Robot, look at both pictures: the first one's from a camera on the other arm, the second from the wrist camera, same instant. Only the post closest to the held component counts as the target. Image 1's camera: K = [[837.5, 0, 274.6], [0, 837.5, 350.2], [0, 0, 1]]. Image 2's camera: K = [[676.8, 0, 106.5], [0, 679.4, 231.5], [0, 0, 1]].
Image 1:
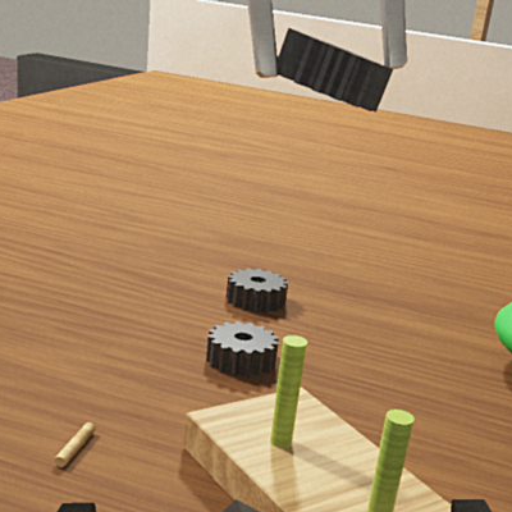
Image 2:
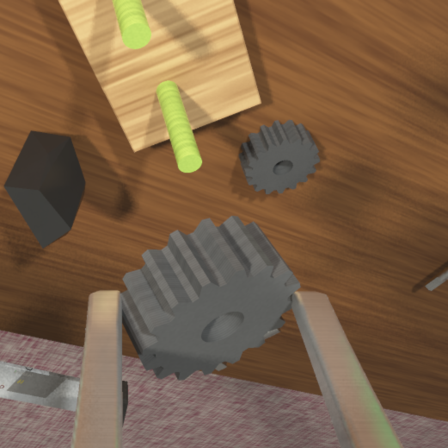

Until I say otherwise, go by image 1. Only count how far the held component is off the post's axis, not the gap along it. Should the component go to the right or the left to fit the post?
It should go to the right.

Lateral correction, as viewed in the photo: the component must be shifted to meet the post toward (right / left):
Right

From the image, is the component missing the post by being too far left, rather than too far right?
Yes

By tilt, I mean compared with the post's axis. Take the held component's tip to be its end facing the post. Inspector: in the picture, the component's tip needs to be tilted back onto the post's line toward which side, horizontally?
Right

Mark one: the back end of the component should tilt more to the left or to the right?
left

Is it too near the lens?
Yes

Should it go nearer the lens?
No

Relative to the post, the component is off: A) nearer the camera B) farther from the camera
A

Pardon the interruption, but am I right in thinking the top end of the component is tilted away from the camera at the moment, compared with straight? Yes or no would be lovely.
Yes

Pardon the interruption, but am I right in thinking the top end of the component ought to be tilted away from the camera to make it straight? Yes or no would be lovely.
No
